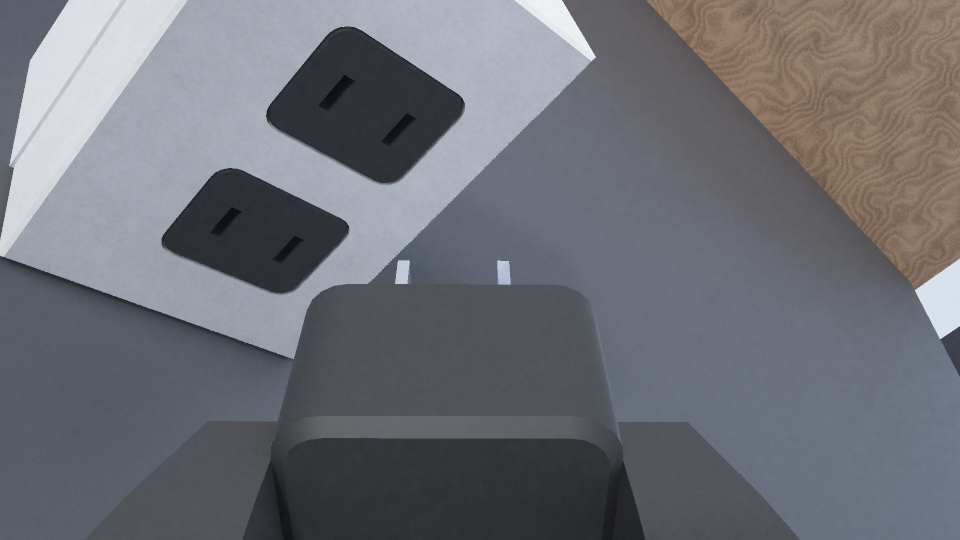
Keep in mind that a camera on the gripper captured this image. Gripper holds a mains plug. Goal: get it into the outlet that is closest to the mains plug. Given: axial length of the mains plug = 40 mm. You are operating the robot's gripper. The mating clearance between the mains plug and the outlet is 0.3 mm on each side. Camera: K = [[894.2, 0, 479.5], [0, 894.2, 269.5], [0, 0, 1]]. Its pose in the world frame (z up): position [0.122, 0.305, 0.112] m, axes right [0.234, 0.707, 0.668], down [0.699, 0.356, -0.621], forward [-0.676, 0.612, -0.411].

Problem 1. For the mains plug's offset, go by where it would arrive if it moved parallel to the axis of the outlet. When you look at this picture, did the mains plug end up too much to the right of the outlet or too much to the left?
right

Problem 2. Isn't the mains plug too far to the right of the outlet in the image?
Yes

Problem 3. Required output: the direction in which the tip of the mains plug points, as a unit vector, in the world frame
[-0.95, 0.31, -0.02]

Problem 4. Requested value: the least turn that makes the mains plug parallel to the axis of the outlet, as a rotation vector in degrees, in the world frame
[0, 1, 18]

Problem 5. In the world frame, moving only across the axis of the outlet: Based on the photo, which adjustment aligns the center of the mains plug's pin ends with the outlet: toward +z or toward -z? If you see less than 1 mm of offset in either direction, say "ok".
-z

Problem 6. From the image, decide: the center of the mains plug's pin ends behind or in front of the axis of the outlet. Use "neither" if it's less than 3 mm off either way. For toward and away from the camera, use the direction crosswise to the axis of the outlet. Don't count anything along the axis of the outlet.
neither

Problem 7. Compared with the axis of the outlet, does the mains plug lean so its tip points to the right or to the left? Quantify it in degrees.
right, 10 degrees

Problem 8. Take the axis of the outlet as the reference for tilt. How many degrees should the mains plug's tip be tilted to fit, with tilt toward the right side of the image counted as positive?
-10°

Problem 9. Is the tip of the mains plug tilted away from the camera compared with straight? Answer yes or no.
yes

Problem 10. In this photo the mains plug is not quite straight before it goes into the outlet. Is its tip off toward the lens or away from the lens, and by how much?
Away from the lens, 15°

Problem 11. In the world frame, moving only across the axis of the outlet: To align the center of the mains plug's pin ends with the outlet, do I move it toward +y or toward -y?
-y

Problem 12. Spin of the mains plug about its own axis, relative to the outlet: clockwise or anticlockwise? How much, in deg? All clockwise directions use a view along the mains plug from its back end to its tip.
anticlockwise, 41 degrees

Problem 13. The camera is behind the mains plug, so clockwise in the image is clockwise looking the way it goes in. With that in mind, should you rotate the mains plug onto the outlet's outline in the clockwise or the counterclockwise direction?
Rotate it in the clockwise direction.
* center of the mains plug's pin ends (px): (453, 279)
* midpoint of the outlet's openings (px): (368, 112)
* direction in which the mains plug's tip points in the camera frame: [-0.01, -0.54, 0.84]
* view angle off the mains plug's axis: 33 degrees
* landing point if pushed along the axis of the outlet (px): (400, 103)
